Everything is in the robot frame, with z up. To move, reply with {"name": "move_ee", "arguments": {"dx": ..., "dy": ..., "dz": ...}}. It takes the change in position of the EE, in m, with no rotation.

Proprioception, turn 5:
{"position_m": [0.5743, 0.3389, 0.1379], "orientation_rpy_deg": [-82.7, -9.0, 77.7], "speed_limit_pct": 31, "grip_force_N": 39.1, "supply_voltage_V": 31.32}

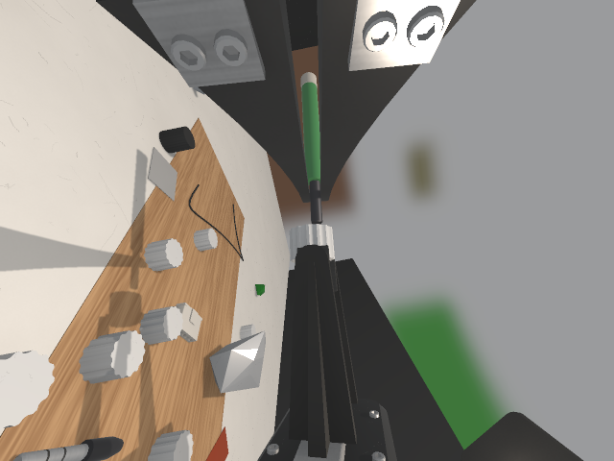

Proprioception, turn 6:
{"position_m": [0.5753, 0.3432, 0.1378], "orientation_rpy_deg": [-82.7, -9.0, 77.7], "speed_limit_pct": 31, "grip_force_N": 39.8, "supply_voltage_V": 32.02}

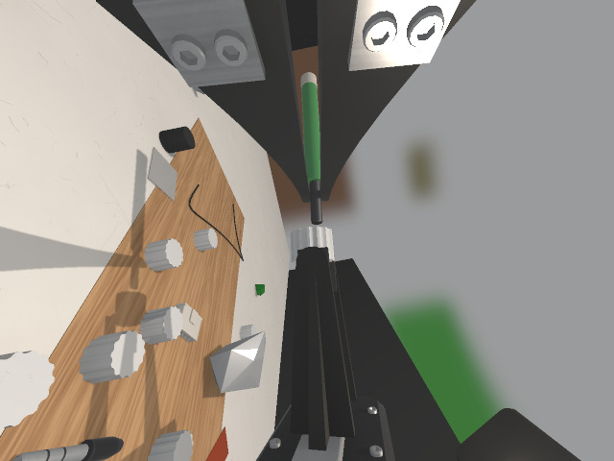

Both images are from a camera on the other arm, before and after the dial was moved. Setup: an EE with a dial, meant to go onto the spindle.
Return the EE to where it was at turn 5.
{"name": "move_ee", "arguments": {"dx": -0.0010, "dy": -0.0043, "dz": 0.0001}}
